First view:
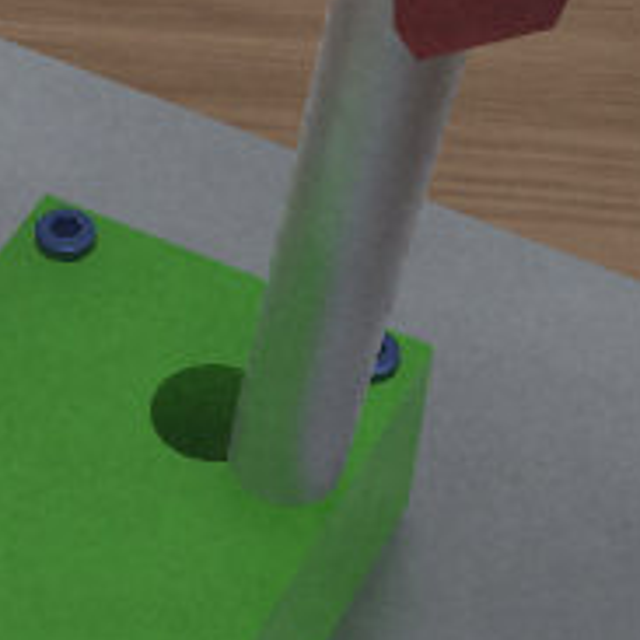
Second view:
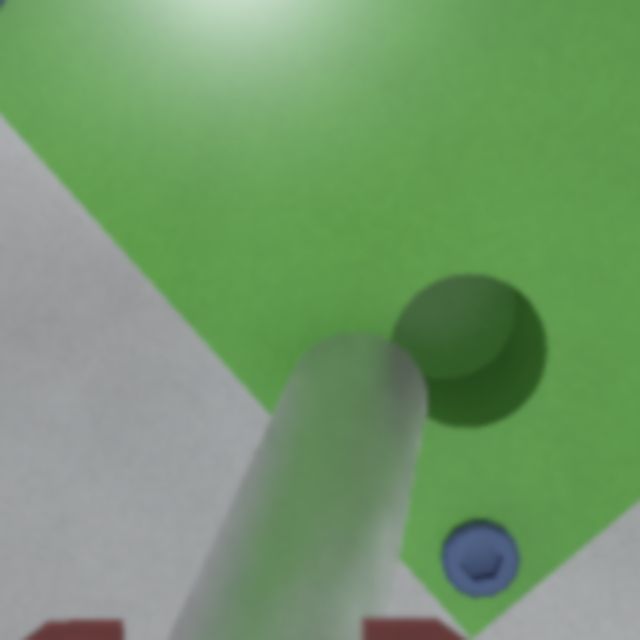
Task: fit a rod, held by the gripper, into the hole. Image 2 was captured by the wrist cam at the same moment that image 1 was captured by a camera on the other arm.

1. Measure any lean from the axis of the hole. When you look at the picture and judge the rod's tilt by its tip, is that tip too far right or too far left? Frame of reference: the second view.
The tip is too far right.
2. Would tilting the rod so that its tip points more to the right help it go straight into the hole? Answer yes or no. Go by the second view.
no
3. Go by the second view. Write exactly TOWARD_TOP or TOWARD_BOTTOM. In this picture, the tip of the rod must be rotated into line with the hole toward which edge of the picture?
TOWARD_BOTTOM
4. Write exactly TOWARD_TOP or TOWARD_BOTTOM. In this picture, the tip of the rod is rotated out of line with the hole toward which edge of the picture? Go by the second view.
TOWARD_TOP
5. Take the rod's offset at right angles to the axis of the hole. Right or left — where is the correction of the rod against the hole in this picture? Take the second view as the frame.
Right
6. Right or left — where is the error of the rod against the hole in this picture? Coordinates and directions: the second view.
Left
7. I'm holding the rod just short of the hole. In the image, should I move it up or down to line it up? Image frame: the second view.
up
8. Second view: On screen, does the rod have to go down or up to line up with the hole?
Up
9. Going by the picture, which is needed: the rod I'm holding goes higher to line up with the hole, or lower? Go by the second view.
higher
